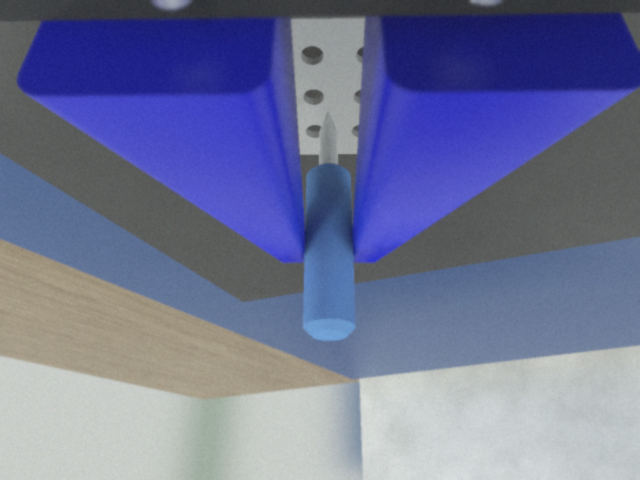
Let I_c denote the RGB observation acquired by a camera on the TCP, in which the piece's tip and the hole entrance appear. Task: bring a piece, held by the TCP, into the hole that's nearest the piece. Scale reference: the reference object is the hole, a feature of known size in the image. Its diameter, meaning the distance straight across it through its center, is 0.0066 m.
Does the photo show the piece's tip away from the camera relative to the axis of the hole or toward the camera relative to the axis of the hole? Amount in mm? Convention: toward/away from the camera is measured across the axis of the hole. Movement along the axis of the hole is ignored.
0.5 mm toward
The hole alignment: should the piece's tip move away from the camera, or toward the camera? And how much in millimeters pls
0.5 mm away
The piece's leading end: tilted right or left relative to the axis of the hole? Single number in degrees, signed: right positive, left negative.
0
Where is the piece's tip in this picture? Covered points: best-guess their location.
(328, 112)
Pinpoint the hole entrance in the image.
(313, 97)
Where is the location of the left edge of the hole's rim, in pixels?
(303, 97)
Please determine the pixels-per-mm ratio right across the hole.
3.1
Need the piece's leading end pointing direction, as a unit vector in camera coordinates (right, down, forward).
[0.01, -0.88, 0.48]
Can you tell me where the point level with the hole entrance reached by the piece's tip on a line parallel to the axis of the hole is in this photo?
(328, 96)
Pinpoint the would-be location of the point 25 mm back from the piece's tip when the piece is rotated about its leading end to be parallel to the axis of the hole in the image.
(328, 178)
